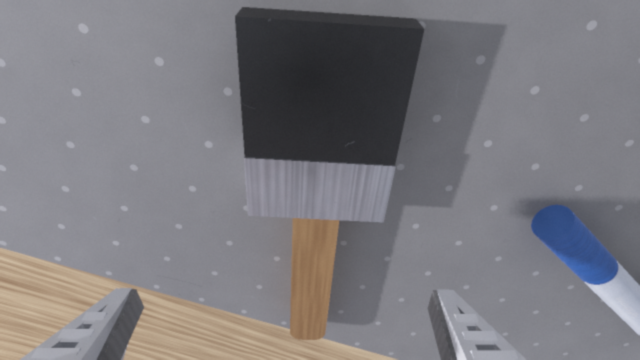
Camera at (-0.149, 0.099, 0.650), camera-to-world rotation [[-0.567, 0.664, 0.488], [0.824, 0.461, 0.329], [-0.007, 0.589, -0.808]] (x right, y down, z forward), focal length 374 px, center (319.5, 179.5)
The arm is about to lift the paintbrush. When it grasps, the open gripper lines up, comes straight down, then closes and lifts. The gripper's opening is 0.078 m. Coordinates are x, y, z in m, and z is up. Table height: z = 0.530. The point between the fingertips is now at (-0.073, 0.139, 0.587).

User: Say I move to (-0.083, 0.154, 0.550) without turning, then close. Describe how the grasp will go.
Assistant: The fingers miss it, and close on air.

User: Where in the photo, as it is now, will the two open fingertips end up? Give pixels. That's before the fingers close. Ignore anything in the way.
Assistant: (234, 209) and (457, 209)

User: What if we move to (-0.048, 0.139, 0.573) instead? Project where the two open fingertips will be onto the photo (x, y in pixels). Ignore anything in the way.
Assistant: (132, 300) and (366, 301)

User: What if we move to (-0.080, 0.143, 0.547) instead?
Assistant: (201, 195) and (424, 195)

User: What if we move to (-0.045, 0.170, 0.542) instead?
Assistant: (230, 268) and (412, 269)

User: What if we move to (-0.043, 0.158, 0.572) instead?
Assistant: (179, 323) and (398, 325)
